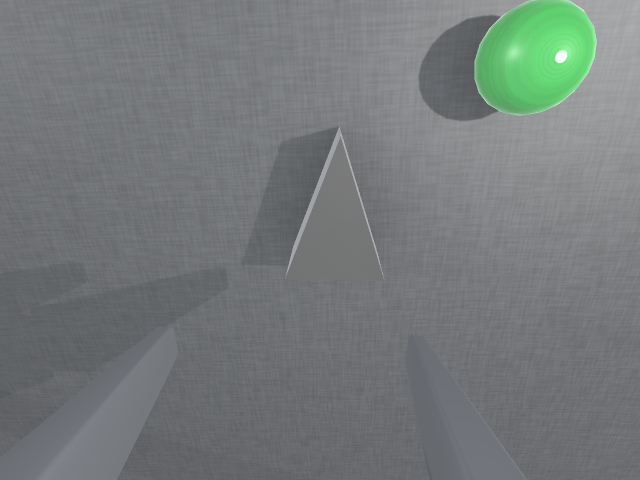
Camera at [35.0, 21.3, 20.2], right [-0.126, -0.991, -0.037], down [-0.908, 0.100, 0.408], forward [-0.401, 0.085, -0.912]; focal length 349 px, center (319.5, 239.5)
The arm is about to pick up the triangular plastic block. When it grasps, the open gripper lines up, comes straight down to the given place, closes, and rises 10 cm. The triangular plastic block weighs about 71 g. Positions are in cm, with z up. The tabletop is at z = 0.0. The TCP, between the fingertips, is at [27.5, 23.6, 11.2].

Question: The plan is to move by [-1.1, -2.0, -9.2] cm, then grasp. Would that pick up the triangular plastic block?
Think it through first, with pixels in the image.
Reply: Open fingertips: [279, 245] and [411, 249]
Their height above the table: 1.9 cm
Way in: clear.
The fingers overlap it by 2.1 cm from their tips.
Width at the pads: 5.1 cm
Once gripped, the pads press on it about 10° from head-on.
Weight: about 71 g
Center of mass: [336, 222], 1.5 cm horizontally from the middle of where it's gripped
The pads can hold that.
Answer: Yes
